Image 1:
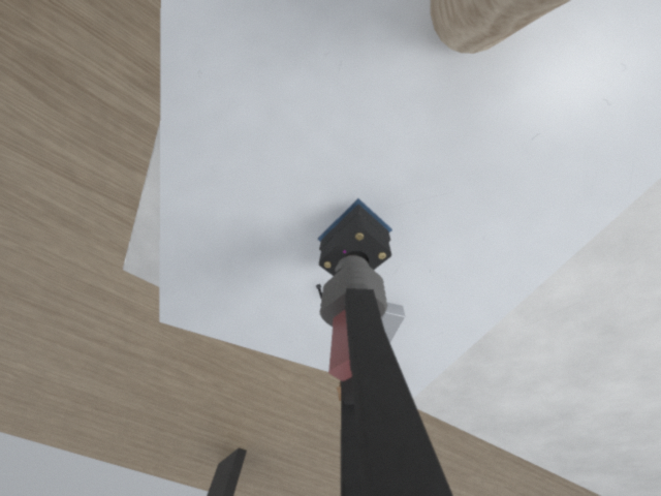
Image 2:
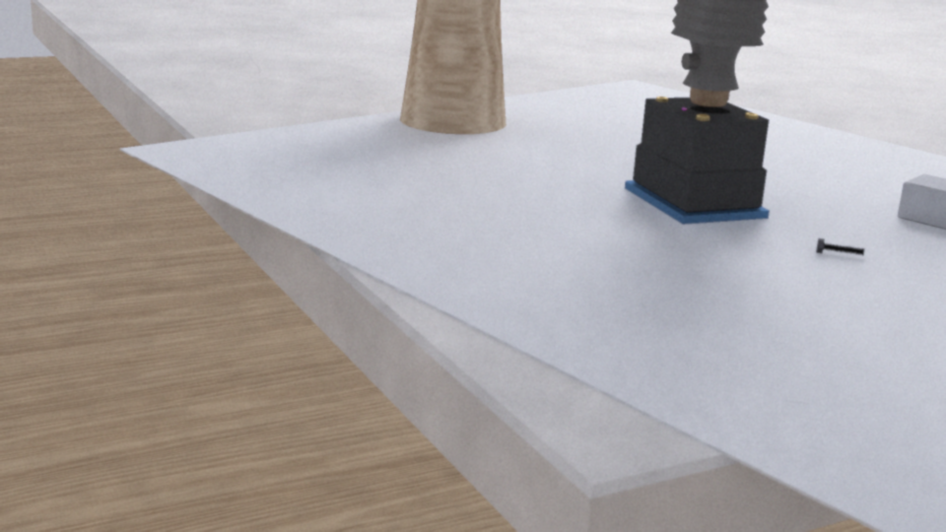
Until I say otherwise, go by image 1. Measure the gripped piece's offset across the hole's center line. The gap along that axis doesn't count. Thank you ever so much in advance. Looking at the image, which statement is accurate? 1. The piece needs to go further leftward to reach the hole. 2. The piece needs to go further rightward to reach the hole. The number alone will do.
2
